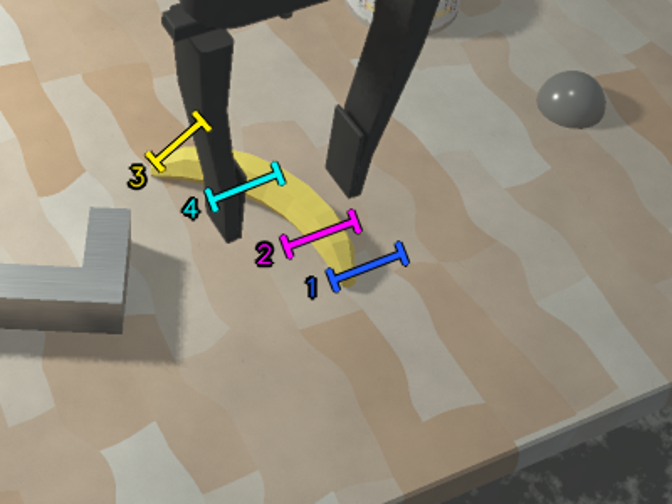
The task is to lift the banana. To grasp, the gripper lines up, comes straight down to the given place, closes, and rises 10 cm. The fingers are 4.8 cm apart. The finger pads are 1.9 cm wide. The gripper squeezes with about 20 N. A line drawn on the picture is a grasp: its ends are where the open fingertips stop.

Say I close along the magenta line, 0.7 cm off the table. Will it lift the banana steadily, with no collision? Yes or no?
Yes
